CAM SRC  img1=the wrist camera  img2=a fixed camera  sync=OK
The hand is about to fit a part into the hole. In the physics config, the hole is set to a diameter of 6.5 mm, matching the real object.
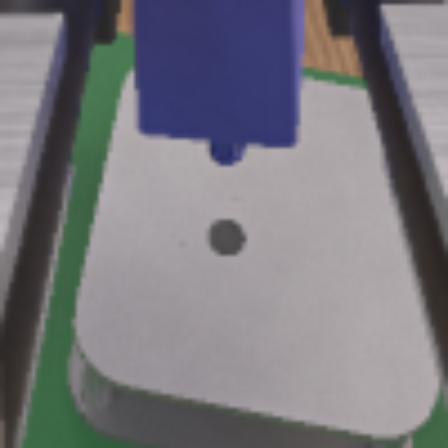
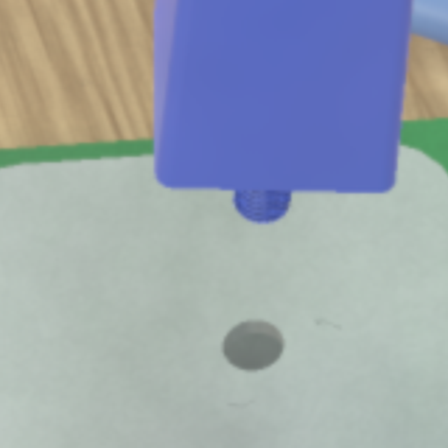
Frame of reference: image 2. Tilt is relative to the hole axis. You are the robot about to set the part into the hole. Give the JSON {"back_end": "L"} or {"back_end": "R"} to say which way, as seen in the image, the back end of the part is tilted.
{"back_end": "R"}
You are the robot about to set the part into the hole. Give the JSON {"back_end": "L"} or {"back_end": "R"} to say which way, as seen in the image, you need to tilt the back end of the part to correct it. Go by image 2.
{"back_end": "L"}
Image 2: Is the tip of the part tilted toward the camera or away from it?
away
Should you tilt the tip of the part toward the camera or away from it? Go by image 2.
toward
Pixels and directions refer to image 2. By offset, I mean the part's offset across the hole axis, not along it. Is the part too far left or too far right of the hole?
right
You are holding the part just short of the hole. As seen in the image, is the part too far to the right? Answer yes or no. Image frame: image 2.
Yes
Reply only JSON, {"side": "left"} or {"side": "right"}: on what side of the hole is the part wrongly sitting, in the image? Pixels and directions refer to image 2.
{"side": "right"}
